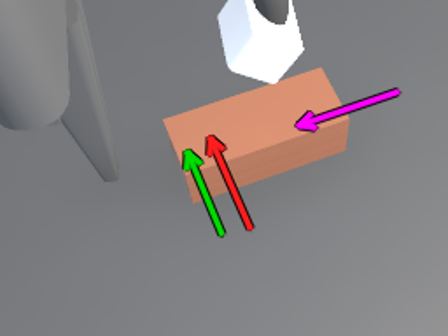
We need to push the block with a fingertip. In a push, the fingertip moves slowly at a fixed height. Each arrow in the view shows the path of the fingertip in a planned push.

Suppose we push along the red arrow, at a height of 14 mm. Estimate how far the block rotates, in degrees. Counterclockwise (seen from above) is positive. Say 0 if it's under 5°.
-33
